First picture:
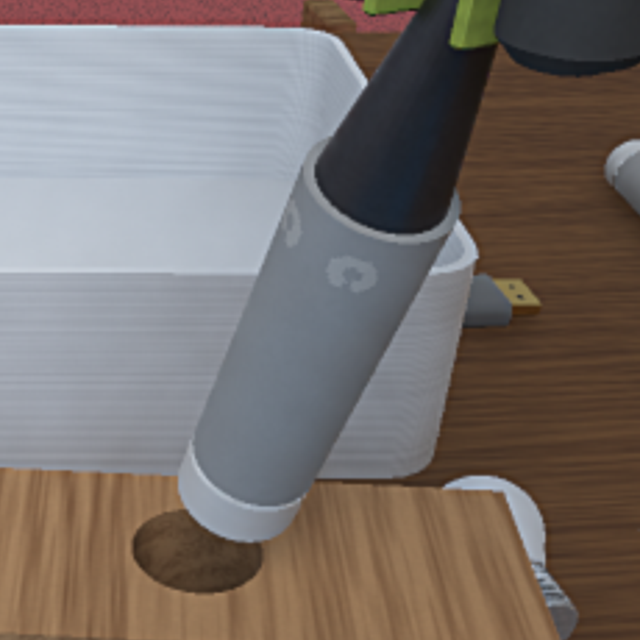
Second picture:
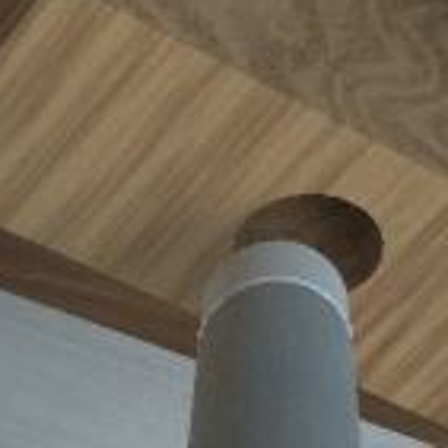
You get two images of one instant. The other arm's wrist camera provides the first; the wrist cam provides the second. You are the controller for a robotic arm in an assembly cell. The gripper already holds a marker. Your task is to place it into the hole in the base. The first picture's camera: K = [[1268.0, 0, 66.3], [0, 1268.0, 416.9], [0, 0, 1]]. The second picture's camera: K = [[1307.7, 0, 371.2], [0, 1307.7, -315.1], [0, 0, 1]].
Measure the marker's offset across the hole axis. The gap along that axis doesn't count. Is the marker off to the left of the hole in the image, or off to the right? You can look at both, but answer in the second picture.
It's off to the left.
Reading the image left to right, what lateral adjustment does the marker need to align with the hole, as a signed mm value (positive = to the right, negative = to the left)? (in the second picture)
+3.9 mm
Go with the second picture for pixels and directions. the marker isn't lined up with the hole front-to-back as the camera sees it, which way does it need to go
back, away from the camera
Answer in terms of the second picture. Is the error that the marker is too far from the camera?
No
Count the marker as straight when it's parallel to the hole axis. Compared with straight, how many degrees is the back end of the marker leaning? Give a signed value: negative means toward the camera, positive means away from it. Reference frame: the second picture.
-19.2°
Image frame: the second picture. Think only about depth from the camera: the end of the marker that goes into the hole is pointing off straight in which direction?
Away from the camera
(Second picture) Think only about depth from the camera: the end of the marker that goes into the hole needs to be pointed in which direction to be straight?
Toward the camera
